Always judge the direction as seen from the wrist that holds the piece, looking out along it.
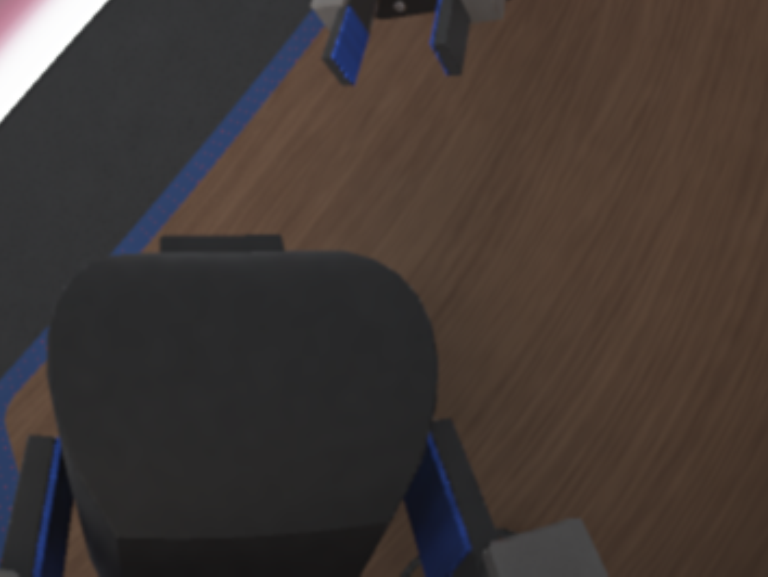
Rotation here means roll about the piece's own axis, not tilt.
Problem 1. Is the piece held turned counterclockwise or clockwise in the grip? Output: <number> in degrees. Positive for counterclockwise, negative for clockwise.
0
